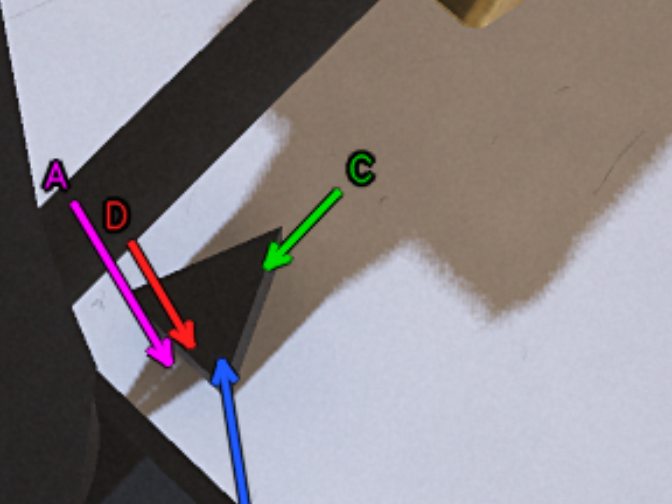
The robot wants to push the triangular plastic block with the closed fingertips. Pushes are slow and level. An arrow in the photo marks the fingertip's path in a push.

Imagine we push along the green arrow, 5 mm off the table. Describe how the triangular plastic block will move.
It slides along with almost no turn.
